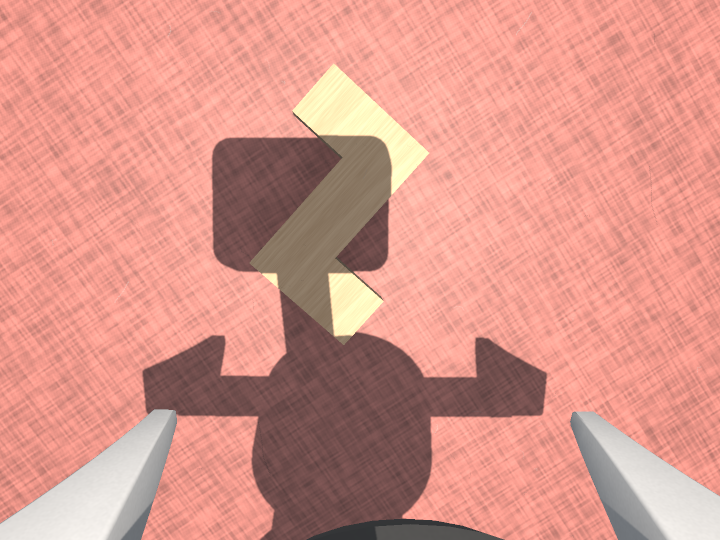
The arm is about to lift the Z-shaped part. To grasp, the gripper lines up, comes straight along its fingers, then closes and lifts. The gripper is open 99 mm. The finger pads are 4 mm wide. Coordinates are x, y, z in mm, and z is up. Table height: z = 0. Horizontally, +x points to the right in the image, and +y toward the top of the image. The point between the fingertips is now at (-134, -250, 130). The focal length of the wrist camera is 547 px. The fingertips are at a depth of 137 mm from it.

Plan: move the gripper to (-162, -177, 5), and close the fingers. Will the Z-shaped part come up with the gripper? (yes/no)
no

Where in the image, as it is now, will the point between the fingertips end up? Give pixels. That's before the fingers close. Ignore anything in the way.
(297, 162)

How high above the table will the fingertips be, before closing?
5 mm

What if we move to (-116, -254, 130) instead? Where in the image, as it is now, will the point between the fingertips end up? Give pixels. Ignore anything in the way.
(447, 430)

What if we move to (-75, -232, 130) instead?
(613, 343)
